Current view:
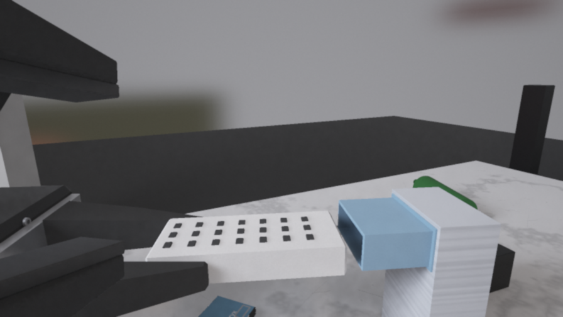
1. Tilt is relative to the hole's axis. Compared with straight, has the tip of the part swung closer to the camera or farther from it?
closer
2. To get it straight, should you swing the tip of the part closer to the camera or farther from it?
farther
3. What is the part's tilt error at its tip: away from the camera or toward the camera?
The tip is off by 2° toward the camera.
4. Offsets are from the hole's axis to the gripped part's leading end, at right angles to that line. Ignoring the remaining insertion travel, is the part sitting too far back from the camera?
Yes.
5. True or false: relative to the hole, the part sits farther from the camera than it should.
True
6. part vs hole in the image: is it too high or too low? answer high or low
low
